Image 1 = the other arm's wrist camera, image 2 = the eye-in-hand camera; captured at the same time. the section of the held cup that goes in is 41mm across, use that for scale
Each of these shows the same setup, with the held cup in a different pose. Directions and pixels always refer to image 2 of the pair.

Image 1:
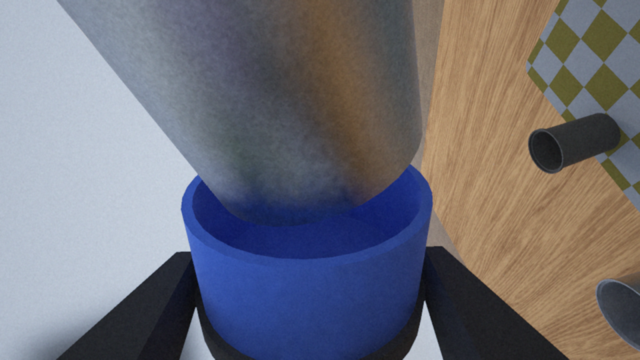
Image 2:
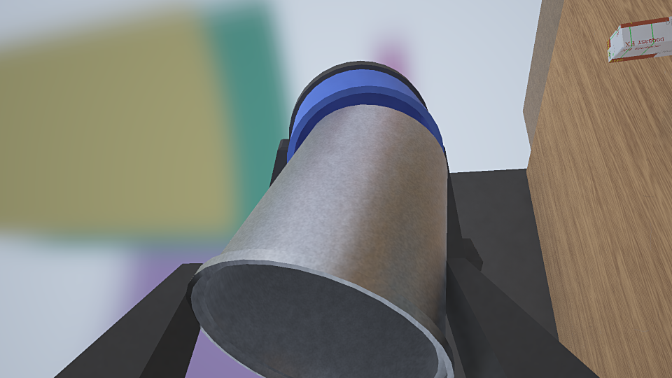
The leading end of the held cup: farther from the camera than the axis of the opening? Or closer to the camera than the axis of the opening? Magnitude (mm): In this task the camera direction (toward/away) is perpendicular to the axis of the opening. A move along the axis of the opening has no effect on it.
Closer, 1.7 mm
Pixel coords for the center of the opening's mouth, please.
(365, 164)
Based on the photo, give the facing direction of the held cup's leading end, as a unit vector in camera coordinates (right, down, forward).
[0.28, -0.64, 0.72]

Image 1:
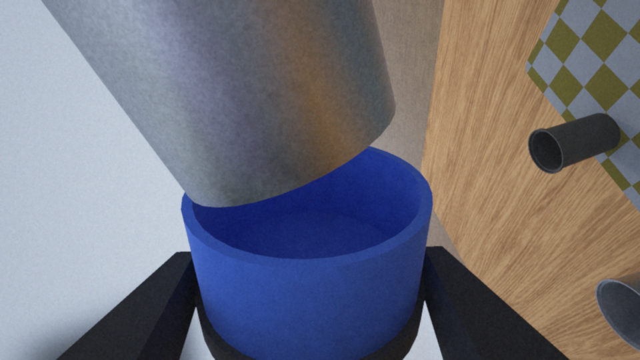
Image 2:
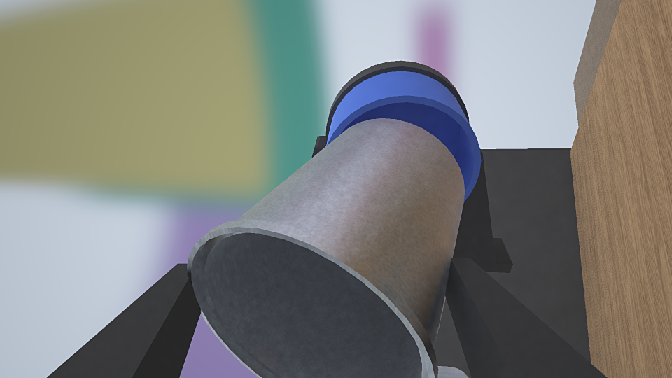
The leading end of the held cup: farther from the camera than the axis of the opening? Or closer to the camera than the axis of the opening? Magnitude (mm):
Closer, 1.2 mm
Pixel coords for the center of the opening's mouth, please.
(400, 170)
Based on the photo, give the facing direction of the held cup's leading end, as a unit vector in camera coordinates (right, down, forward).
[0.42, -0.51, 0.75]
